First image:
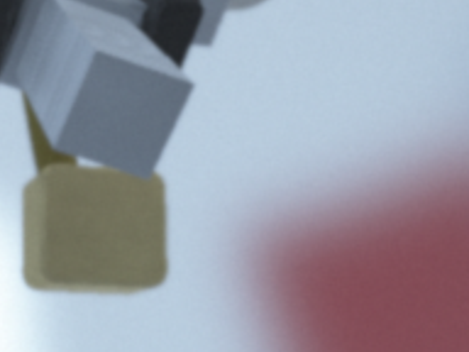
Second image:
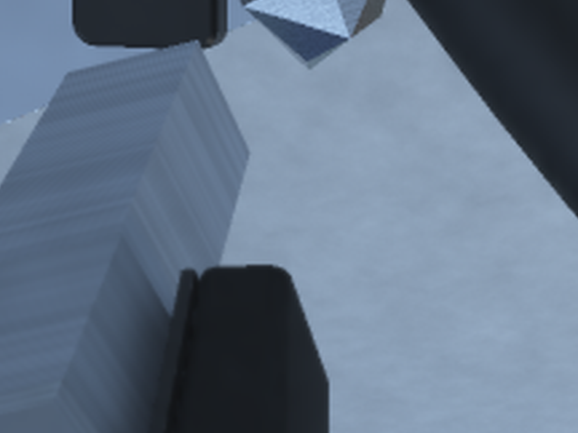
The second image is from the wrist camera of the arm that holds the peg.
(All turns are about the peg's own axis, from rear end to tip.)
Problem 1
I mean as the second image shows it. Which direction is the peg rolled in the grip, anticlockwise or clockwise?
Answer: anticlockwise

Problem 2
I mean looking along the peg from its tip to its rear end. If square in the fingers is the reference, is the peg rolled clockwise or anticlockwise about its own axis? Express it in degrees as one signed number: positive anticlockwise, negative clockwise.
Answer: -12
